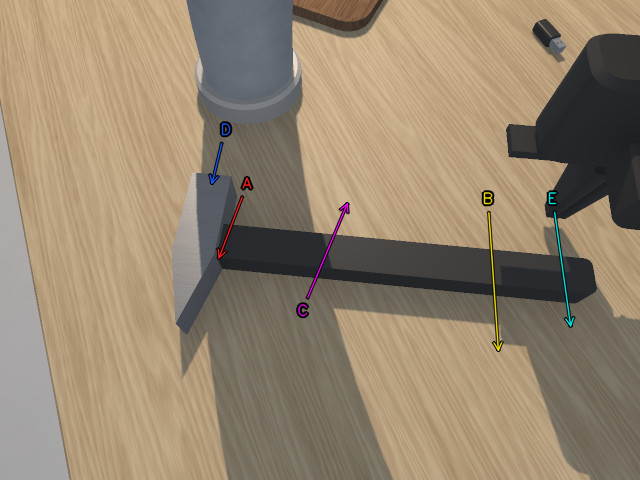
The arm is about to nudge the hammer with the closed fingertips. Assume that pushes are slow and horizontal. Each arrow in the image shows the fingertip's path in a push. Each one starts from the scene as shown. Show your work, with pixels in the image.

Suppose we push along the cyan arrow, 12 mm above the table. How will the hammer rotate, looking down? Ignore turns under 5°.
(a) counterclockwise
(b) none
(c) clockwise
Center of mass: (229, 241)
Path: (554, 212) to (570, 325)
Looking along the push, its line passes 231 mm left of the center of mass.
Pushing on the left turns it clockwise.
Answer: c

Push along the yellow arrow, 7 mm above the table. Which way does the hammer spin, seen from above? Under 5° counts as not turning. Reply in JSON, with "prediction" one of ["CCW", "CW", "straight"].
Center of mass: (229, 241)
Path: (488, 212) to (498, 350)
Looking along the push, its line passes 185 mm left of the center of mass.
Pushing on the left turns it clockwise.
Answer: {"prediction": "CW"}
